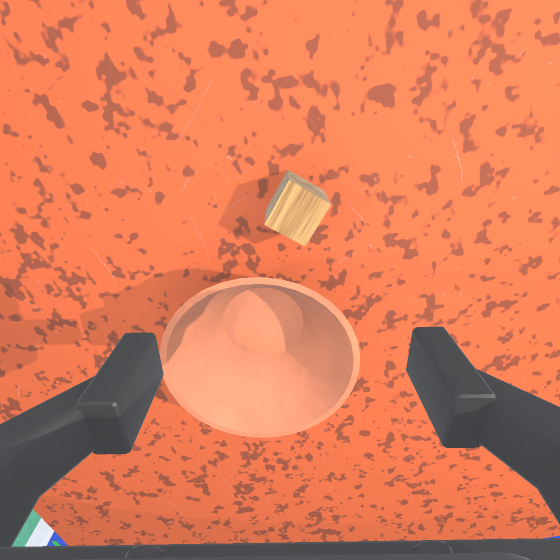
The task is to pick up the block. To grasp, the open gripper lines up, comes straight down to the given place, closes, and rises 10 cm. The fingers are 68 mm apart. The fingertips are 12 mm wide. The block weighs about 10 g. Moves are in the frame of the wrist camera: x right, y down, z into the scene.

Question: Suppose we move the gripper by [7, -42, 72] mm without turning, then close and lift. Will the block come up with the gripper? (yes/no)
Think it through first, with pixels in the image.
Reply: Open fingertips: [226, 235] and [369, 231]
Their height above the table: 35 mm
Way in: clear.
Between the pads: nothing. They close 3 mm short of it.
Answer: no

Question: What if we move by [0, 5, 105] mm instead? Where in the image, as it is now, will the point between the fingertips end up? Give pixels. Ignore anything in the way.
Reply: [281, 323]
